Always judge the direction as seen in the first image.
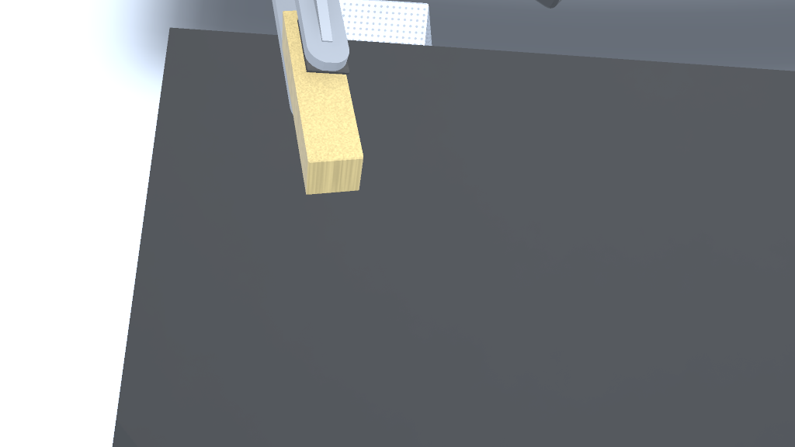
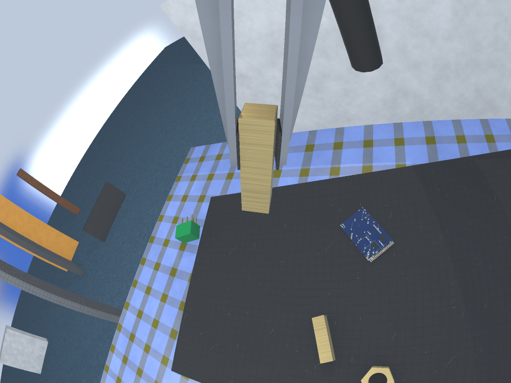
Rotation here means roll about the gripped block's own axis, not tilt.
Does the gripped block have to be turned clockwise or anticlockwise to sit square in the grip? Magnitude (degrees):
9° clockwise

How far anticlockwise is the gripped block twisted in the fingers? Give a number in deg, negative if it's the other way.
9
